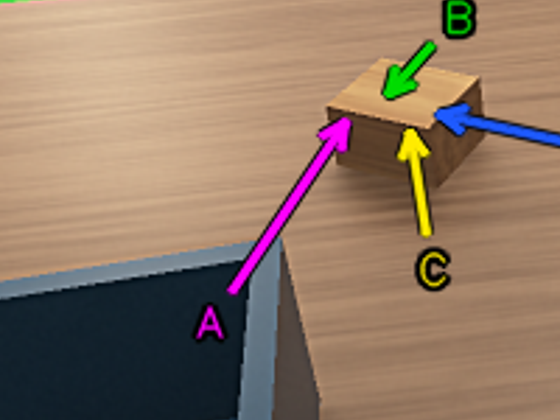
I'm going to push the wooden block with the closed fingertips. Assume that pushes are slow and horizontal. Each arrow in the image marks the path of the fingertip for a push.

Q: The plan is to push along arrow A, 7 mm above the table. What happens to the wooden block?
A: It slides, and turns clockwise by about 30° (seen from above).
